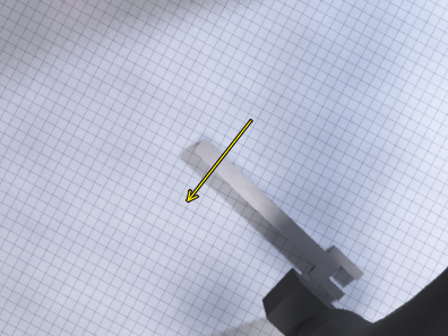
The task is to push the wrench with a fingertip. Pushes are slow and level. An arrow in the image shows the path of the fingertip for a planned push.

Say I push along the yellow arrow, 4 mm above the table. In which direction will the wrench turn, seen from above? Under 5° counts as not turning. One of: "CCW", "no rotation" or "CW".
CCW
